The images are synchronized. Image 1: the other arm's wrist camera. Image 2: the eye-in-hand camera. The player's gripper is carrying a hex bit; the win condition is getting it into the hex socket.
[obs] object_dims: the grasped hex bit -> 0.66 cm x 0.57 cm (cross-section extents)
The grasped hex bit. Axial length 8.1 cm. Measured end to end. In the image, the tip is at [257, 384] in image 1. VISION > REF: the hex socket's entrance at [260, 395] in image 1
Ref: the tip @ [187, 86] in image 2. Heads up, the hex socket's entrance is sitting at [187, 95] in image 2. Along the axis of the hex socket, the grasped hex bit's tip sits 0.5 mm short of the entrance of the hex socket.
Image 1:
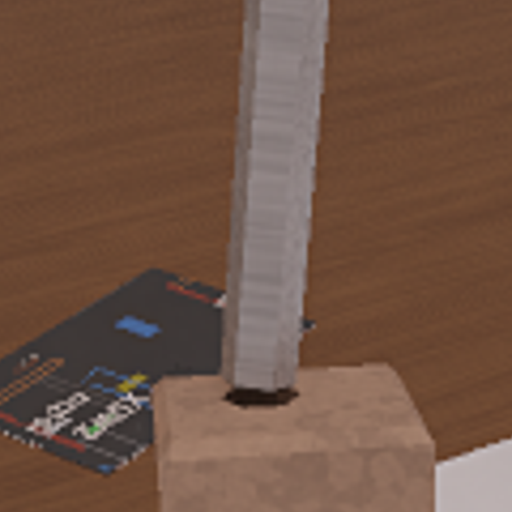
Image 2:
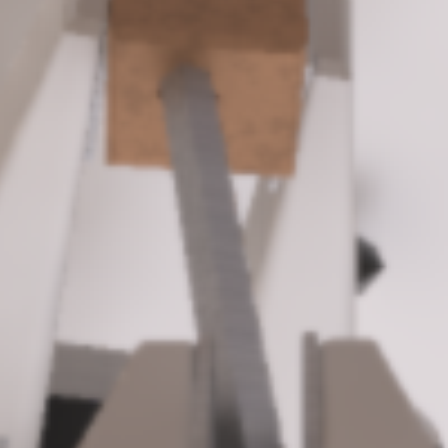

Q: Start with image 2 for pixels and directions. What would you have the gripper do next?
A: Swing the hex bit's tail end 7° left and 3° away from the camera, pivoting on its tip. Roll it 14° counterclockwise, as seen from its tail end. Shift the hex bit 2 mm away from the camera. Then push it straight in.
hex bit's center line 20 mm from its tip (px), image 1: [276, 146]
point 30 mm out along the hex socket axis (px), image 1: [243, 26]
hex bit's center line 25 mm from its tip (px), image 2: [208, 211]
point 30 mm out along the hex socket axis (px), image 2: [175, 260]
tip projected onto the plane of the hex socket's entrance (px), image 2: [187, 84]
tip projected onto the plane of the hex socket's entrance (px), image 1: [258, 390]
